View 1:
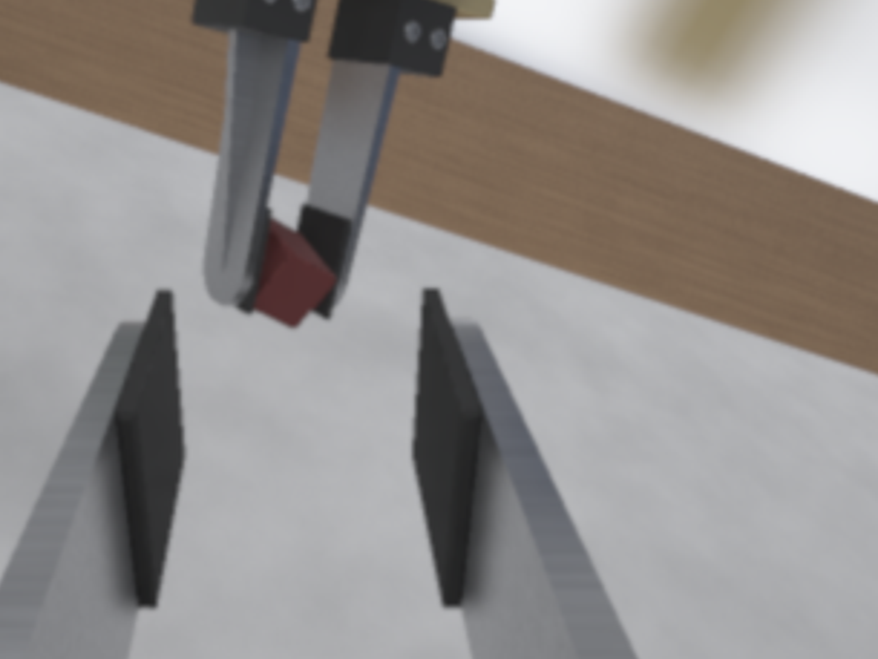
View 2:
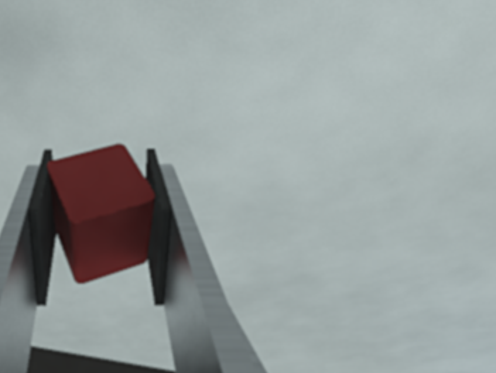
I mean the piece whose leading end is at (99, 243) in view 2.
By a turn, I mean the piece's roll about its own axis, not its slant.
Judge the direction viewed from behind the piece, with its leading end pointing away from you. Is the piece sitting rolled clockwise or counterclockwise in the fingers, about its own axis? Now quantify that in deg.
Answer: Counterclockwise, 20°
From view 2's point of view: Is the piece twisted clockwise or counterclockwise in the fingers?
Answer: Counterclockwise
